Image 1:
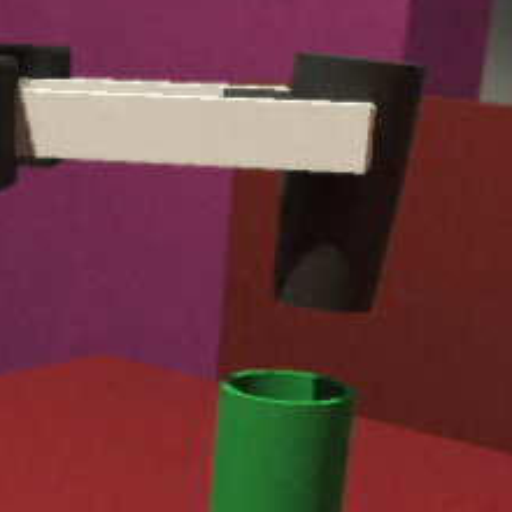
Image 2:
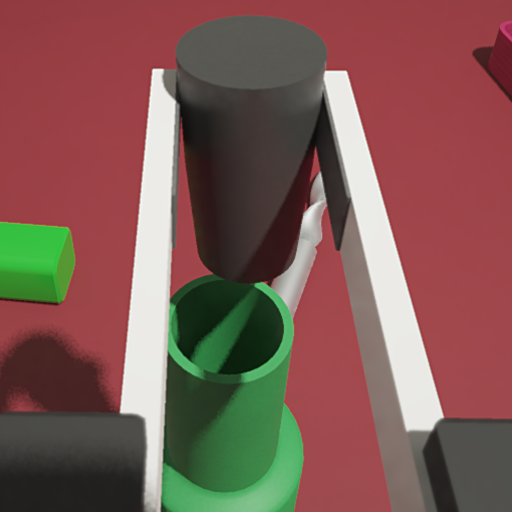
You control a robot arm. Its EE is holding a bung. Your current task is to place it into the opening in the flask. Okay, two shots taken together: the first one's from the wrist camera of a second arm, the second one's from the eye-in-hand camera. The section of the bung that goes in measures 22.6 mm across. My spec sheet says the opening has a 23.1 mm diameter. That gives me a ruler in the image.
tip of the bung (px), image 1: [321, 302]
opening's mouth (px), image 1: [287, 386]
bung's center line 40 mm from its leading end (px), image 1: [357, 79]
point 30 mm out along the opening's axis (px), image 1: [303, 231]
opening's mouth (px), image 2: [227, 324]
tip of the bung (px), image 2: [246, 246]
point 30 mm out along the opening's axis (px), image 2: [232, 220]
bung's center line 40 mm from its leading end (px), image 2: [250, 67]
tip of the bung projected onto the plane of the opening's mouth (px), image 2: [242, 303]
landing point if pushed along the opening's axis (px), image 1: [311, 393]
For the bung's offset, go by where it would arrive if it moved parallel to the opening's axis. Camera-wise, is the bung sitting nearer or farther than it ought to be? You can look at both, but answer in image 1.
nearer
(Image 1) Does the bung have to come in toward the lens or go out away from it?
out
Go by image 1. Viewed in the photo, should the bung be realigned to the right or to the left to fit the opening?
Left
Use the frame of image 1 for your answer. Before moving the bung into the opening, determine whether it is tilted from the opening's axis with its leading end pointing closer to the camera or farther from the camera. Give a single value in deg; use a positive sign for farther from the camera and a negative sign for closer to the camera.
-1
